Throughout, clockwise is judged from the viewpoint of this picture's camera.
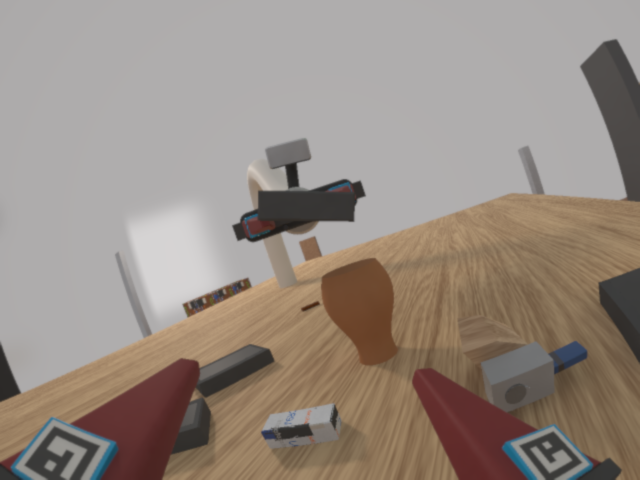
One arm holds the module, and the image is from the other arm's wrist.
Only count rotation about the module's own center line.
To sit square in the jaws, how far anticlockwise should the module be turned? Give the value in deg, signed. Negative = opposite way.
+20
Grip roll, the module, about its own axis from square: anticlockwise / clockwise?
clockwise
